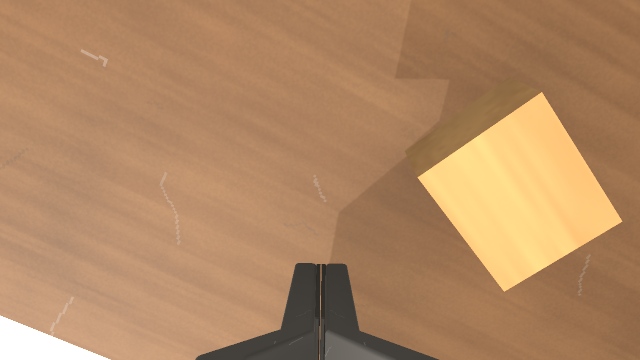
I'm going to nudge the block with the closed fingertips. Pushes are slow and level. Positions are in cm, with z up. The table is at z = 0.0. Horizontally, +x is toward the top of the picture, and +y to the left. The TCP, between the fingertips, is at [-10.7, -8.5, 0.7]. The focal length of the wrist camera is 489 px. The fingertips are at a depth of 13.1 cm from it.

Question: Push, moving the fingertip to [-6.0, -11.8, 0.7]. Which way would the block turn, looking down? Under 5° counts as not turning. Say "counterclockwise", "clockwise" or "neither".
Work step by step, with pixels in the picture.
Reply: The push goes from [320, 299] to [461, 127].
In the picture, it goes mostly up.
The center of mass is at [506, 184]. Projected to the push's height, it's at [503, 180].
The push's line passes left of the center of mass.
Pushing up, left of the center of mass, turns it clockwise.
Answer: clockwise

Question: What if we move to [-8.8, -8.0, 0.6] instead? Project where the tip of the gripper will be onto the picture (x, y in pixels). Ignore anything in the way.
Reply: [300, 234]
